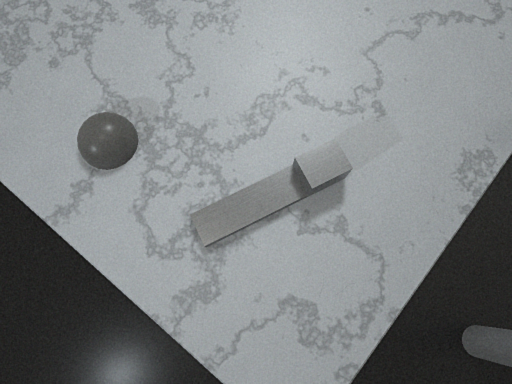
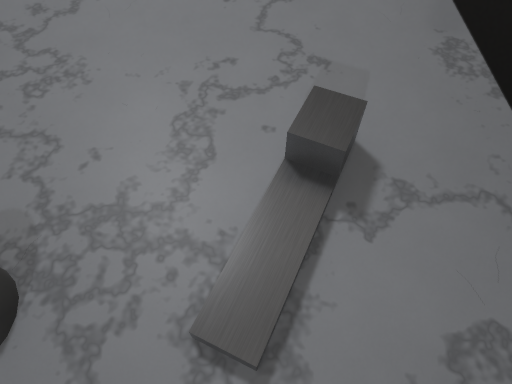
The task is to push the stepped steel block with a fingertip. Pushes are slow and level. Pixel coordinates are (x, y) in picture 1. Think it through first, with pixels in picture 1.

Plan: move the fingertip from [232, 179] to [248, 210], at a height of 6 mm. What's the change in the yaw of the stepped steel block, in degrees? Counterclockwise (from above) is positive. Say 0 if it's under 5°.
Center of mass: [287, 185]
Looking along the push, its line passes 49 mm right of the center of mass.
Pushing on the right turns it counterclockwise.
Answer: 21
